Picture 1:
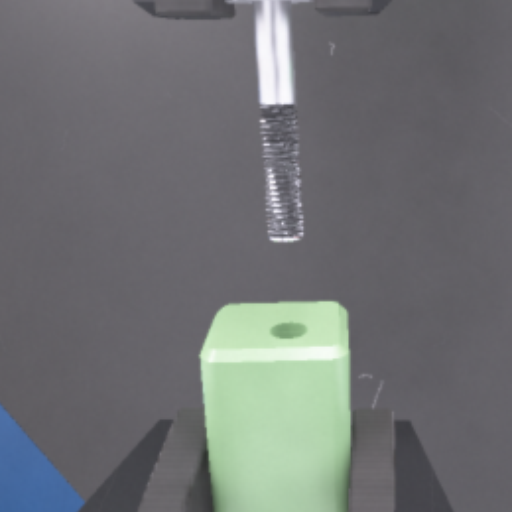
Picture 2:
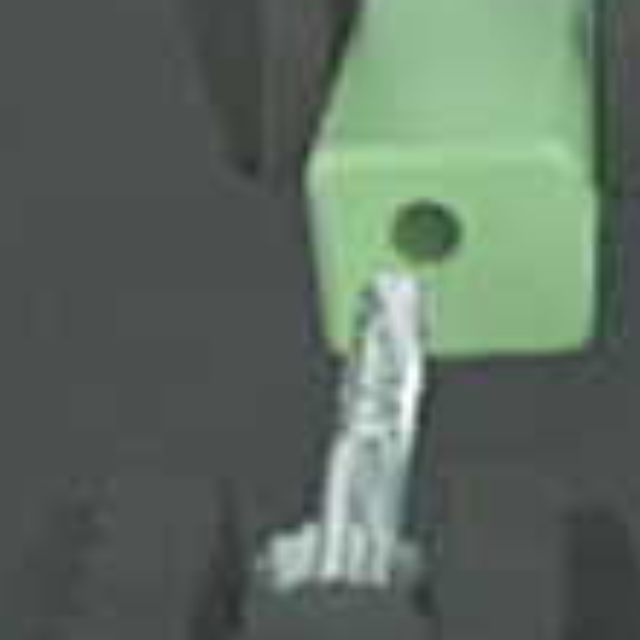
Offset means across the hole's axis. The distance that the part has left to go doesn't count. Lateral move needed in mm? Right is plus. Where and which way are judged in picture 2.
1 mm

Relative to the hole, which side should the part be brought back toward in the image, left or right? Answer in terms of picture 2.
Right

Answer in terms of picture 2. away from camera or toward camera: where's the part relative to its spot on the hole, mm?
toward camera, 3 mm
